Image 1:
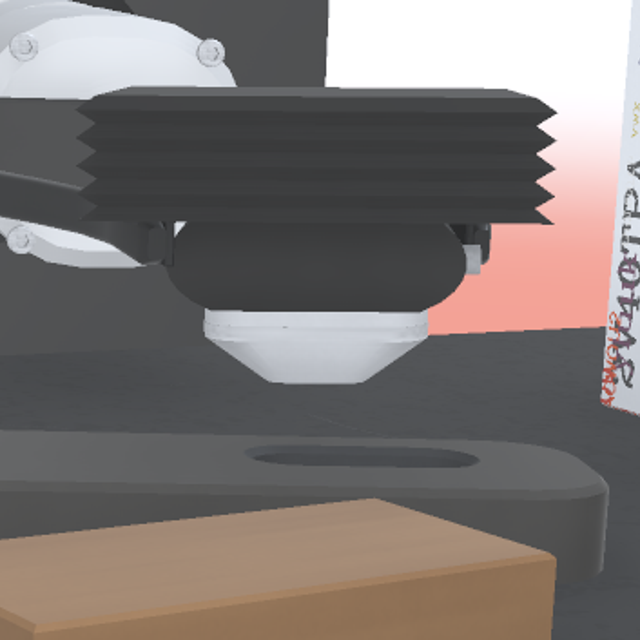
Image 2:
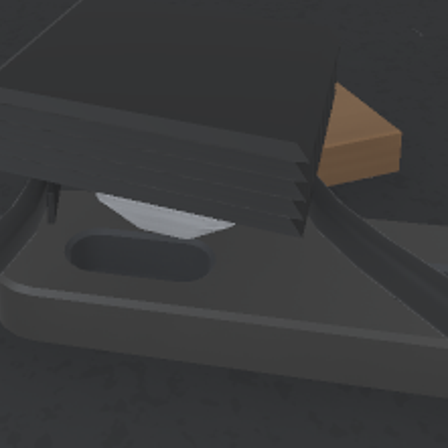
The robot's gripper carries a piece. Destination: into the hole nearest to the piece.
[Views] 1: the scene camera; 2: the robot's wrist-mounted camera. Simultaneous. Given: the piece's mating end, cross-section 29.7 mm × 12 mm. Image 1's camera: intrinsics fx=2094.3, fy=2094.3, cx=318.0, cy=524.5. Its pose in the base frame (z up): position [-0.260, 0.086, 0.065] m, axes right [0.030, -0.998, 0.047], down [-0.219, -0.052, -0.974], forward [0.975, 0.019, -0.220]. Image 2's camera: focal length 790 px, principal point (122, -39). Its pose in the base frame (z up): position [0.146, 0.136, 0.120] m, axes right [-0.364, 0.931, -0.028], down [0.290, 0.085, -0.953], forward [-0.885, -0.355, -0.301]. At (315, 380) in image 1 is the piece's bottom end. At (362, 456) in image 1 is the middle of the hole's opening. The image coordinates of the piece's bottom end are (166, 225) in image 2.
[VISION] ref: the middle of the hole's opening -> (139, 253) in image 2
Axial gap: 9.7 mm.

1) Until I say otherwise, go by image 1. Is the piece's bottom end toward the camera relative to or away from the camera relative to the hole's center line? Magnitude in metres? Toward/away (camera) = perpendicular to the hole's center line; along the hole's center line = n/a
0.0020 m away
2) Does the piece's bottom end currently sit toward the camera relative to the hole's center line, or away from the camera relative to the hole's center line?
Away
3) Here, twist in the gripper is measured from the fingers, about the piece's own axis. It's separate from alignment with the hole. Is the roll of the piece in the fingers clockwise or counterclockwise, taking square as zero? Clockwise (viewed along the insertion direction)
Clockwise
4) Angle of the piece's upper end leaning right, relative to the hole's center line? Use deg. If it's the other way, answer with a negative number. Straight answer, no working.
-2
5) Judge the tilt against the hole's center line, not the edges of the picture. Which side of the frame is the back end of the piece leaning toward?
Left
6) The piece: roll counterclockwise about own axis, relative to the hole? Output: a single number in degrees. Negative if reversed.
-8
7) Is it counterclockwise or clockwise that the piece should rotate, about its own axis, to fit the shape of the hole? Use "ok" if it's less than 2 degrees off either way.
Counterclockwise
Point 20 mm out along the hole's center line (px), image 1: (369, 307)
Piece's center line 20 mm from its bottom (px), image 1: (316, 229)
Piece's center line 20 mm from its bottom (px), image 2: (169, 138)
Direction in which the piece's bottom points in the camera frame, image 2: [-0.01, 0.95, 0.31]
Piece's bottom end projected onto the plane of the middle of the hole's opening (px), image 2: (167, 266)
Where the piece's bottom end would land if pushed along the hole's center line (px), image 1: (312, 451)
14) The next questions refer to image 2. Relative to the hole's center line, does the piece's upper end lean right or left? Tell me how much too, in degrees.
2 degrees right
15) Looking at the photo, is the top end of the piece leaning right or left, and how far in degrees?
Right, 2°
